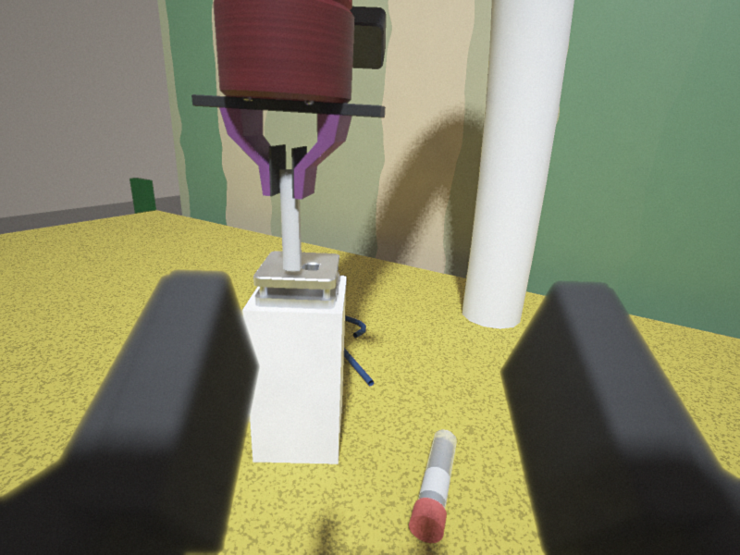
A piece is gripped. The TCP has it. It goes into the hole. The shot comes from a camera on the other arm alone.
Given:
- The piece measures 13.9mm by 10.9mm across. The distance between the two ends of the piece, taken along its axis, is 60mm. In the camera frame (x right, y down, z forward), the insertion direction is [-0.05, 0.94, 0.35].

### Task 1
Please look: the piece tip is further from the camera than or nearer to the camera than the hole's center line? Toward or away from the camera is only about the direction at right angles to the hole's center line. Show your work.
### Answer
Tip at (294, 268), hole at (312, 266)
Gap along the axis ≈ 3.2 mm
Pushed straight in, it lands at (294, 273)
Its miss has a component of 7.0 px nearer to the camera
Scale that way ≈ 0.52 px/mm
Offset = 7.0 / 0.52 = 13.5 mm
Answer: Nearer

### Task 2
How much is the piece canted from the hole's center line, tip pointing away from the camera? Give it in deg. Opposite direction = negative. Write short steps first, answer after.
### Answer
If it were straight, the piece would be seen about 71° from end-on
It's seen about 77° from end-on
Its tail end leans 77 - 71 = 6° further from the camera, so its tip points nearer to the camera
Answer: -6
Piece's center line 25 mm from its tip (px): (293, 229)
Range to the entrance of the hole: 27.0 cm
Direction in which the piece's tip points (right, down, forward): [-0.01, 0.97, 0.24]
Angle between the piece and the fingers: 9°
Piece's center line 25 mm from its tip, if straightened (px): (293, 230)
